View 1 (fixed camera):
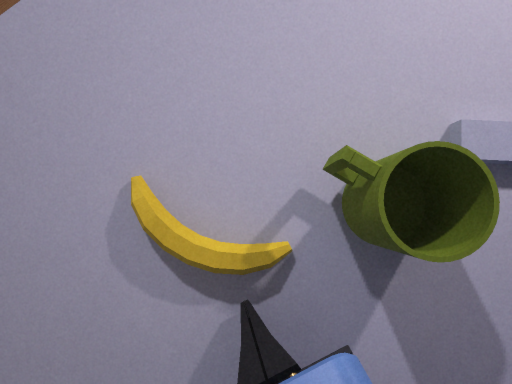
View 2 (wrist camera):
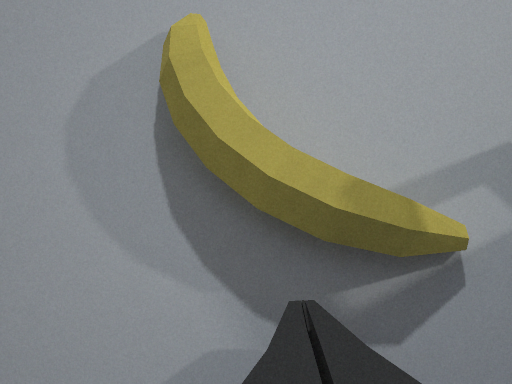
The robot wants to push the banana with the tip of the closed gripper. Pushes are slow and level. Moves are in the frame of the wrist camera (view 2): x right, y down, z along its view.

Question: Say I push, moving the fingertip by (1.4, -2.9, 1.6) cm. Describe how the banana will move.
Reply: It slides, and turns counterclockwise by about 10° (seen from above).

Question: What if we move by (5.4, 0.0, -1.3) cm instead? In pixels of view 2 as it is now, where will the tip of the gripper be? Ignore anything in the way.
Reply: (511, 324)

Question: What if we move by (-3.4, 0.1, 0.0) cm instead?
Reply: (186, 313)
